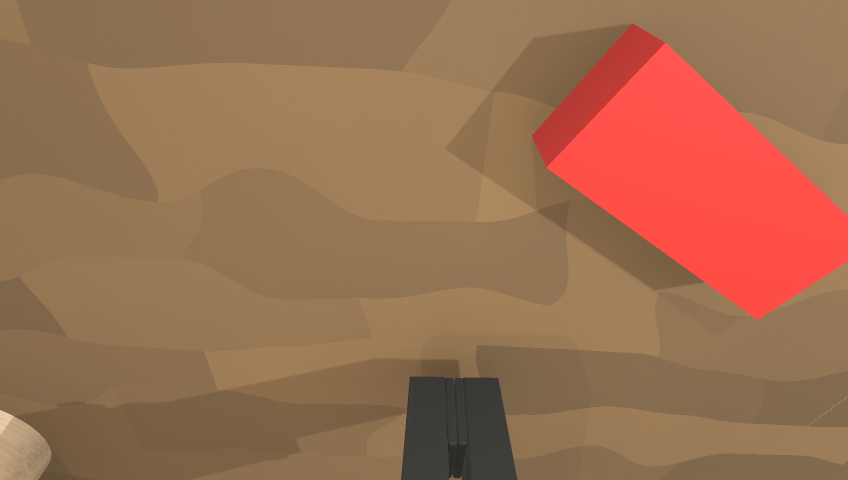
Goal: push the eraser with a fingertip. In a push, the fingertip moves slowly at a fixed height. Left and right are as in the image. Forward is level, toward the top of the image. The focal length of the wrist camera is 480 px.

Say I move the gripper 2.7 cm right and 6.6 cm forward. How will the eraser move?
It slides, and turns clockwise by about 35° (seen from above).
